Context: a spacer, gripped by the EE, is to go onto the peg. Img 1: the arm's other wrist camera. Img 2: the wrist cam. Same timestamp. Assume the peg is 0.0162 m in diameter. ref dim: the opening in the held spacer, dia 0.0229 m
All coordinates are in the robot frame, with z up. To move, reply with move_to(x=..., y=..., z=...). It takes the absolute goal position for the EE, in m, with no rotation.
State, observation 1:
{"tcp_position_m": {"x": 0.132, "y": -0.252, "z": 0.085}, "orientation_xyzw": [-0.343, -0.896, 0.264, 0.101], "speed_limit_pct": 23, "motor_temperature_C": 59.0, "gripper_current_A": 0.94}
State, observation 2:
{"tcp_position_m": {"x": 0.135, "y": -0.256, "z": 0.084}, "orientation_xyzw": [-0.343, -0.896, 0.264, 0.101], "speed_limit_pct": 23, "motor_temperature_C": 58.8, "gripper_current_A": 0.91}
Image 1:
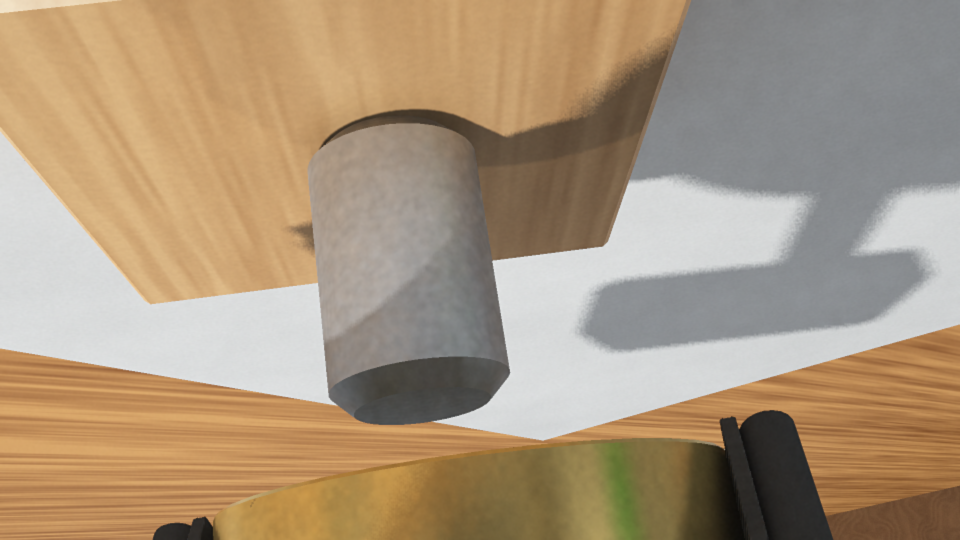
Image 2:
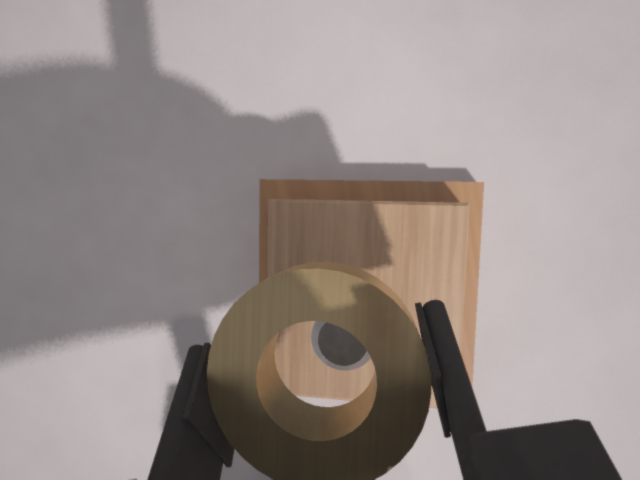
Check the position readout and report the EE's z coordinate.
0.084
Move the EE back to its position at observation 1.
move_to(x=0.132, y=-0.252, z=0.085)
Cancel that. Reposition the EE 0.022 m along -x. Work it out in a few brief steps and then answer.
Now at {"x": 0.135, "y": -0.256, "z": 0.084}
Move by {"x": -0.022, "y": 0.000, "z": 0.000}
x: 0.135 - 0.022 = 0.113
y: -0.256 + 0.000 = -0.256
z: 0.084 + 0.000 = 0.084
=> move_to(x=0.113, y=-0.256, z=0.084)
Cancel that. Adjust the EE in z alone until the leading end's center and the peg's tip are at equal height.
move_to(x=0.135, y=-0.256, z=0.076)
